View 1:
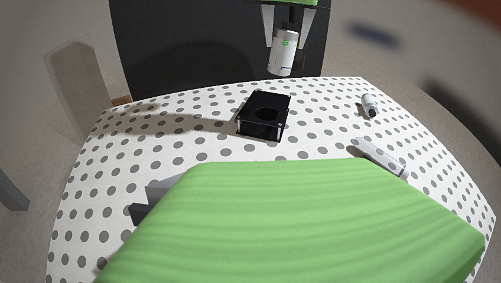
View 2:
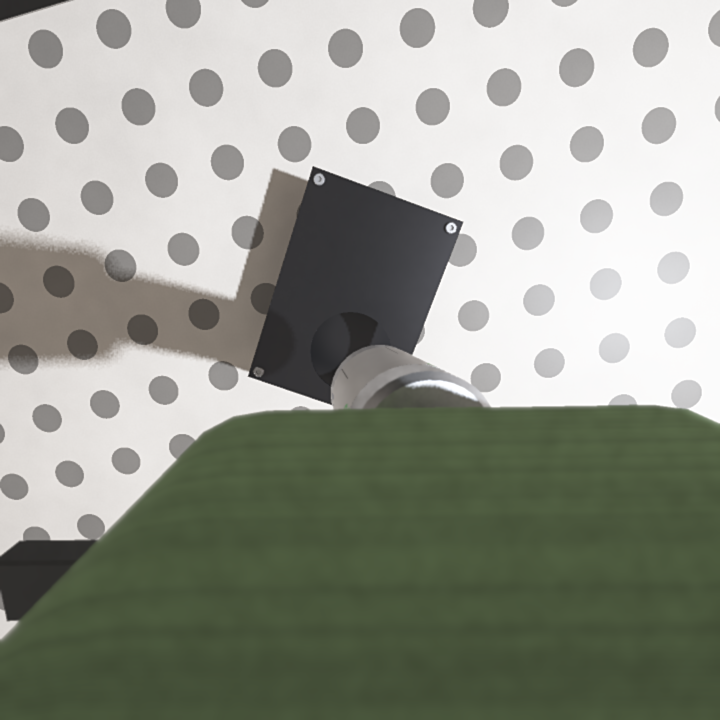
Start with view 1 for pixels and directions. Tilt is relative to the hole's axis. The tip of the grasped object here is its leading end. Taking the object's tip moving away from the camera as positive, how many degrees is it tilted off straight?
-6°

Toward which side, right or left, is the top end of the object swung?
right

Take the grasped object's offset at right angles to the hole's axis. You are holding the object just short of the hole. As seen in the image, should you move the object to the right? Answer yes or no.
No

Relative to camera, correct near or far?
Near
